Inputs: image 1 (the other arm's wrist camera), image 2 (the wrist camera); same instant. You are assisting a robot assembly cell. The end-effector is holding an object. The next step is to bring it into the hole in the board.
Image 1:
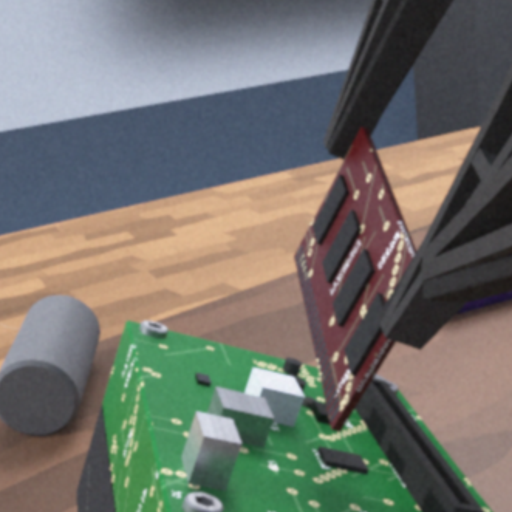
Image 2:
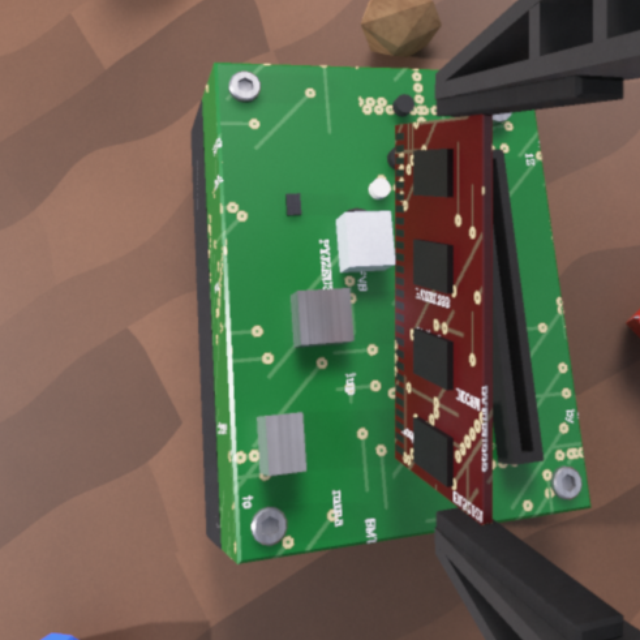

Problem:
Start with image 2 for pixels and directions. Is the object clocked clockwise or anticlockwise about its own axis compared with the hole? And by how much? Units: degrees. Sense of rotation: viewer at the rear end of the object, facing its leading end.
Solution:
0 deg

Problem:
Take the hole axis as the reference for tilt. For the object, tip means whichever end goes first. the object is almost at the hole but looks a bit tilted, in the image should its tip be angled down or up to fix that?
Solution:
its tip should be angled down.

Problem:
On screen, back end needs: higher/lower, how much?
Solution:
Higher, 16°

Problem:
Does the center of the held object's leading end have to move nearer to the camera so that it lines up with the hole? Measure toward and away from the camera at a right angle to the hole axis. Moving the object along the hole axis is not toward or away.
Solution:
no

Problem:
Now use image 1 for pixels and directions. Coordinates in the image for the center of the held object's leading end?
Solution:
(313, 335)

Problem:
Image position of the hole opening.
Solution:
(415, 435)

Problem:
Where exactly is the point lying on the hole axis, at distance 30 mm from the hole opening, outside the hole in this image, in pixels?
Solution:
(471, 298)

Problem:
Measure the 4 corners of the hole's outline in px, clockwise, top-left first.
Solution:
(370, 379), (380, 382), (472, 505), (460, 503)

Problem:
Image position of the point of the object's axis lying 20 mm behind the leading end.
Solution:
(362, 248)

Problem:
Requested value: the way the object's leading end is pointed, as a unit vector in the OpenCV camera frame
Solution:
[-0.47, 0.72, 0.51]

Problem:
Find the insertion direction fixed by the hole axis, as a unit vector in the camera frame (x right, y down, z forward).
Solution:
[-0.35, 0.88, 0.32]

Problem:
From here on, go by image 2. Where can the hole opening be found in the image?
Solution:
(508, 299)

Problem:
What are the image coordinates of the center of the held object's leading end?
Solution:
(399, 291)

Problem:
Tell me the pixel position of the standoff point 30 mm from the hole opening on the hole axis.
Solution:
(587, 274)

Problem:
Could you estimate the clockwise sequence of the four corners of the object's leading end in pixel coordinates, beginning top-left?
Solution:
(394, 130), (403, 130), (403, 452), (394, 453)

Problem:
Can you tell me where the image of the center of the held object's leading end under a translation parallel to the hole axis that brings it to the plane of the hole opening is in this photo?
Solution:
(374, 302)

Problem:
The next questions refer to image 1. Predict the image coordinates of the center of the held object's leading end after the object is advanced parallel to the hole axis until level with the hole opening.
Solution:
(289, 404)

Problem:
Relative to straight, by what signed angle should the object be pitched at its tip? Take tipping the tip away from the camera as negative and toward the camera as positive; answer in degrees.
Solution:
+13°

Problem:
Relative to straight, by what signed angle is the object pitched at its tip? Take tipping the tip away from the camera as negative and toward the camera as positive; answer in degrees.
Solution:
-13°

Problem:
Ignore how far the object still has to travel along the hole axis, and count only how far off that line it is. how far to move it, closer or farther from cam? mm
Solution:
farther, 9.9 mm

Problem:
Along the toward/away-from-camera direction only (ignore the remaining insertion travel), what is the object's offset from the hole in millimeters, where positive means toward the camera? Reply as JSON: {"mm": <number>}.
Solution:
{"mm": 9.9}
